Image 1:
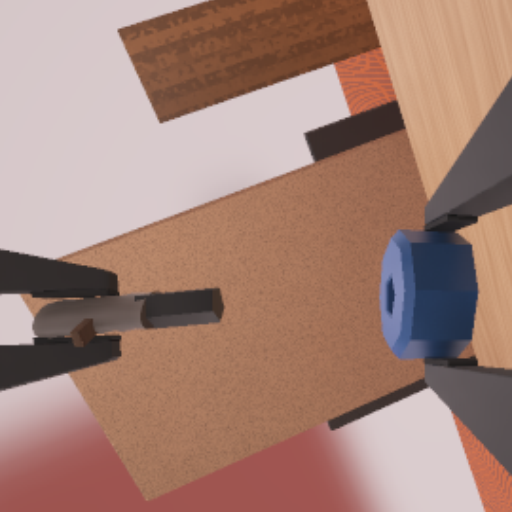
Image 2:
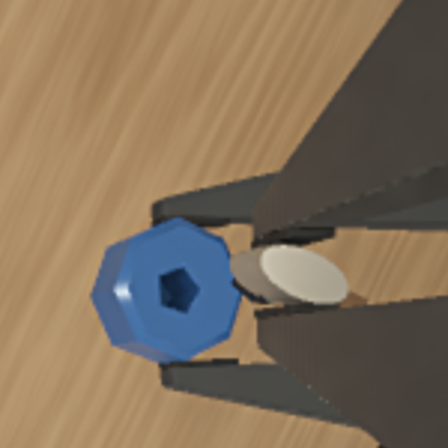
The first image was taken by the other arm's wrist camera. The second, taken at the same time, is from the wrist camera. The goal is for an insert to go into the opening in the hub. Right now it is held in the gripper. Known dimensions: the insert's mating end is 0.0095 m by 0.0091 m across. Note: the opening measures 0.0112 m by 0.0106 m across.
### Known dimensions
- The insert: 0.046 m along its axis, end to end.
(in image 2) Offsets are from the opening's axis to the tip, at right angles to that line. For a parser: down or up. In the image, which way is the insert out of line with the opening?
down
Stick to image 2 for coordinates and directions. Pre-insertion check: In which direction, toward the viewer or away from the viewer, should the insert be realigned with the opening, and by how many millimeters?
Away from the viewer, 5 mm
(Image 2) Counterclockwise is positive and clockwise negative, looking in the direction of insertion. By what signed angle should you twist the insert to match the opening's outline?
+25°
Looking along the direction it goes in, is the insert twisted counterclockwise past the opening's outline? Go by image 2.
No.
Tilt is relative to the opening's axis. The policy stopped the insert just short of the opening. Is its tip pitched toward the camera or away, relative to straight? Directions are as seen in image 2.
Its tip is pitched away from the camera.
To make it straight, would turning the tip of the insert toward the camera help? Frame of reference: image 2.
Yes
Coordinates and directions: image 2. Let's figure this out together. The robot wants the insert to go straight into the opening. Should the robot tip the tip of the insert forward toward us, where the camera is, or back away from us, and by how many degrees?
Forward toward us, 20 degrees.
